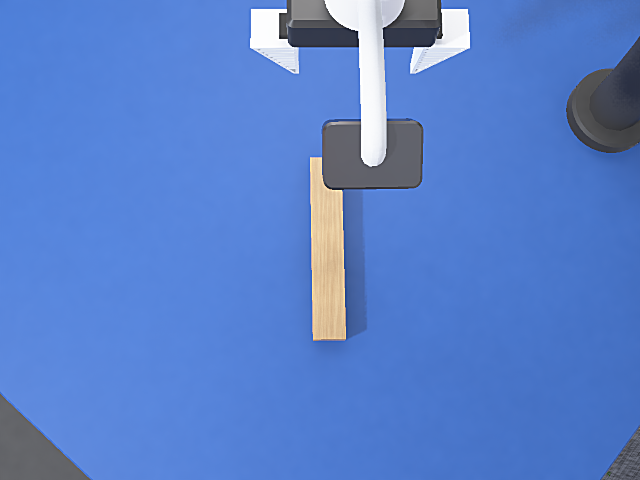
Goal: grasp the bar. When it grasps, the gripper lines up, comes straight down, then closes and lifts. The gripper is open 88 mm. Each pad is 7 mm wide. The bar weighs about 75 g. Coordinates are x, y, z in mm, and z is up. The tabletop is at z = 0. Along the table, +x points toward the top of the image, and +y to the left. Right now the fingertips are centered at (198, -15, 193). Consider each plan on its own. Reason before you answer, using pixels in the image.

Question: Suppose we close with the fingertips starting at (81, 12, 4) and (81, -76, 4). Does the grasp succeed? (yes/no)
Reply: Open fingertips: (317, 259) and (403, 259)
Their height above the table: 4 mm
Way in: a finger hits the bar at (314, 260).
Answer: no

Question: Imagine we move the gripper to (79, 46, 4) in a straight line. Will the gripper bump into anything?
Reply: Path of the gripper's tip: (354, 69) to (284, 261)
Height above the table: 193 mm to 4 mm
After 212 mm, a finger hits the bar at (337, 244).
Answer: Yes.

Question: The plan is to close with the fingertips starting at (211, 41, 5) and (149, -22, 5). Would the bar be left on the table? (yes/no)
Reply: Open fingertips: (291, 139) and (350, 195)
Their height above the table: 5 mm
Way in: clear.
The fingers overlap it by 16 mm from their tips.
They meet a corner or a slope.
That's too steep for friction to hold.
Answer: yes
